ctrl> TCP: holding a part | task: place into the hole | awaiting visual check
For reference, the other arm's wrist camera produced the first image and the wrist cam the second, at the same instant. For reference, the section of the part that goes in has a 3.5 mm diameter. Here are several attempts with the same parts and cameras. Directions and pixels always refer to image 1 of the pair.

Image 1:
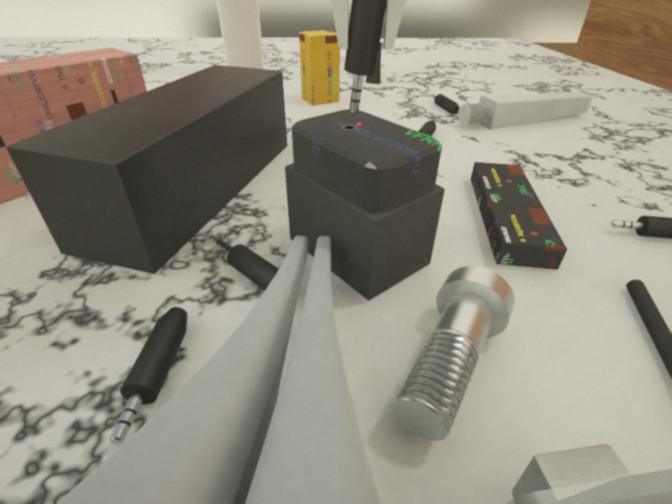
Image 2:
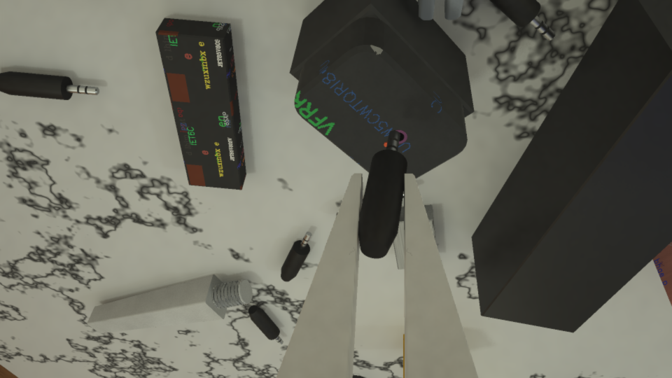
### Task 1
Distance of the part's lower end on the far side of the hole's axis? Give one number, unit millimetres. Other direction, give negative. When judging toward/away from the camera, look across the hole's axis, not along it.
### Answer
-8.1

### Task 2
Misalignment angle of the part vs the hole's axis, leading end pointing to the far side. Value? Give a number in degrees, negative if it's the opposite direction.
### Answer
2

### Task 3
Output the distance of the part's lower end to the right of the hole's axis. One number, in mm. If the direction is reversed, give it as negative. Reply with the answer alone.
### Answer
1.3

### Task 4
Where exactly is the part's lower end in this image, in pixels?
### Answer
(353, 112)

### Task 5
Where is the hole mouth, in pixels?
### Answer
(349, 127)

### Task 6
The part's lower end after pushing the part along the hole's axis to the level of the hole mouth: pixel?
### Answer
(352, 135)

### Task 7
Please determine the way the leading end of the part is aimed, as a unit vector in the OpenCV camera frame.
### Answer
[-0.12, 0.77, 0.63]

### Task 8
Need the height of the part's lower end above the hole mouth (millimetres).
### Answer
8.1

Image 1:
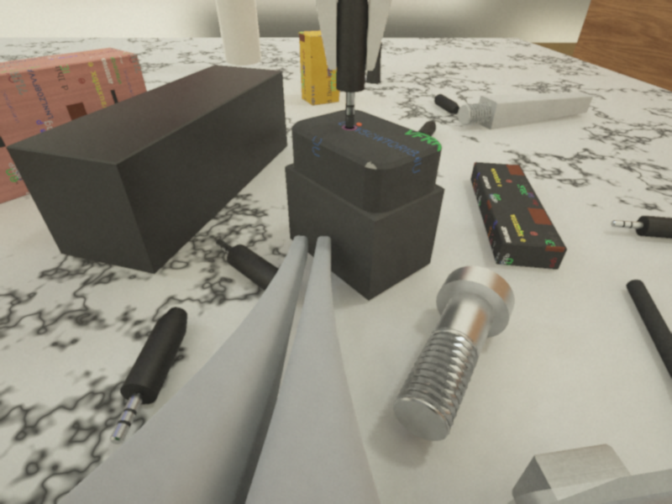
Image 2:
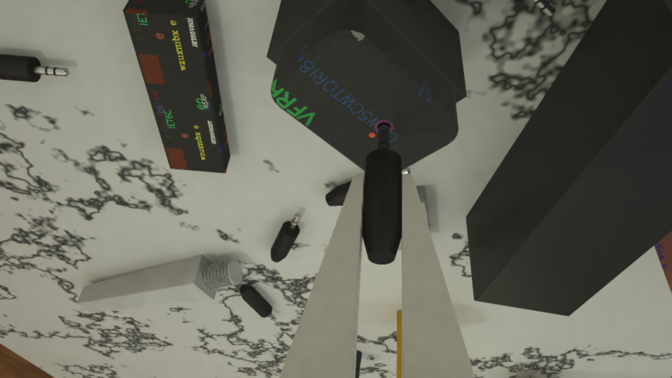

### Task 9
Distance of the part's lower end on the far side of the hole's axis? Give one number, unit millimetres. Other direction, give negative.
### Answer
0.1

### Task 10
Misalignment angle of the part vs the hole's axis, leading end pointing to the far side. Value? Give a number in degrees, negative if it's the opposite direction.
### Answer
0

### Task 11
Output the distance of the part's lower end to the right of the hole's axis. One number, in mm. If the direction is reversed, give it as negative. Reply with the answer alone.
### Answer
0.0

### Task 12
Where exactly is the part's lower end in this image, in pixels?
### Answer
(349, 127)

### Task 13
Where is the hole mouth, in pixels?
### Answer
(349, 127)

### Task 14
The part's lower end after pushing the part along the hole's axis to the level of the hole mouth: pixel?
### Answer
(349, 127)

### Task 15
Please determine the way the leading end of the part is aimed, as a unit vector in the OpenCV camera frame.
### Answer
[-0.01, 0.80, 0.60]

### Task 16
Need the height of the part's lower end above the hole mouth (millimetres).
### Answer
0.2
